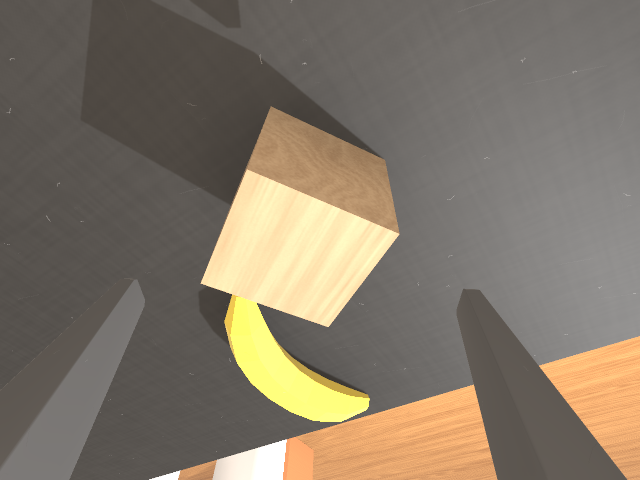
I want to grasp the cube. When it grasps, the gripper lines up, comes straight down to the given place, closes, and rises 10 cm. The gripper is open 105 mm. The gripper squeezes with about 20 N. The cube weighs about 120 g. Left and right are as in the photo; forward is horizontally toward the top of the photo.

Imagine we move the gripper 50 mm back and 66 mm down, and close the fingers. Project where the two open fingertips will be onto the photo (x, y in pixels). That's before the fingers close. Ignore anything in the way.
(214, 267) and (410, 273)

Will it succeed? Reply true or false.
false
